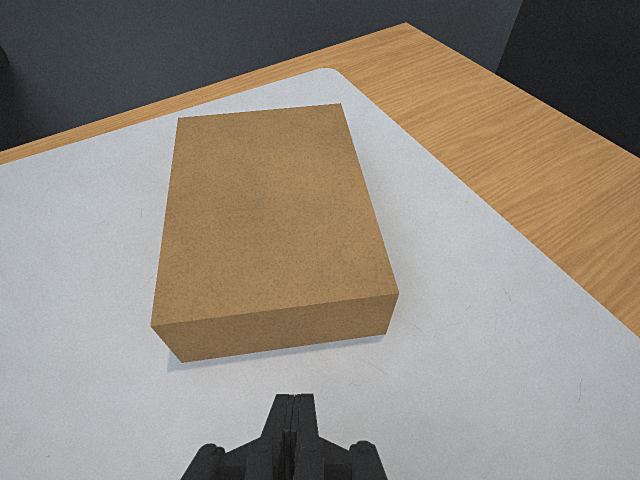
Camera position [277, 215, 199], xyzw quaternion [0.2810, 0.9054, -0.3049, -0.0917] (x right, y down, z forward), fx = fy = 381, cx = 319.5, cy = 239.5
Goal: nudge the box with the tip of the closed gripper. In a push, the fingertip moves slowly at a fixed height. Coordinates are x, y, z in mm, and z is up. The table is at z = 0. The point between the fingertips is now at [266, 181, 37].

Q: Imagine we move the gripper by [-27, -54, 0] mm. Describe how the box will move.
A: It slides along with almost no turn.

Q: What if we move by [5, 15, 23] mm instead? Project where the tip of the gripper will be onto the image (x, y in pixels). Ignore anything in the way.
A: [303, 451]

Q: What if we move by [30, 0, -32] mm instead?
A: [240, 478]

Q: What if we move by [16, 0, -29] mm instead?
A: [267, 456]
